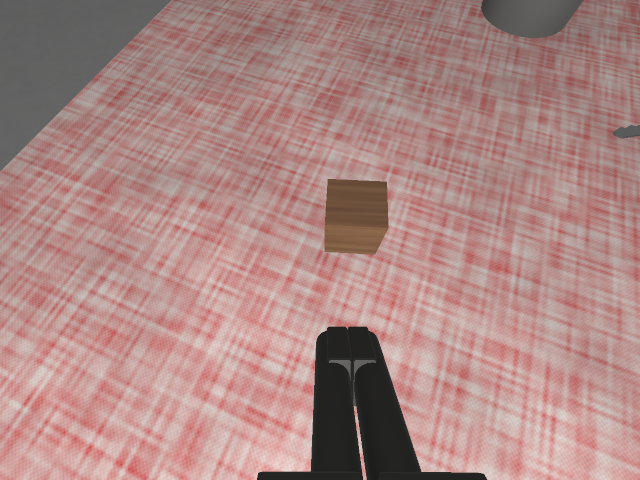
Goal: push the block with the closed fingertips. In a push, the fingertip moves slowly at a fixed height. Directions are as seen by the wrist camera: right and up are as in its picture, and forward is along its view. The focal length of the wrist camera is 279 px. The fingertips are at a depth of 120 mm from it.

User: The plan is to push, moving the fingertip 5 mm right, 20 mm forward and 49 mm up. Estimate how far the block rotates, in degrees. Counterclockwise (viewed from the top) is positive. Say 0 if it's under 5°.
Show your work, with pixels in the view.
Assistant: The push goes from [347, 347] to [352, 233].
In the view, it goes mostly up.
The center of mass is at [353, 219]. Projected to the push's height, it's at [352, 223].
The push's line passes through the center of mass.
Pushing up, through the center of mass, slides it with almost no turn.
Answer: 0
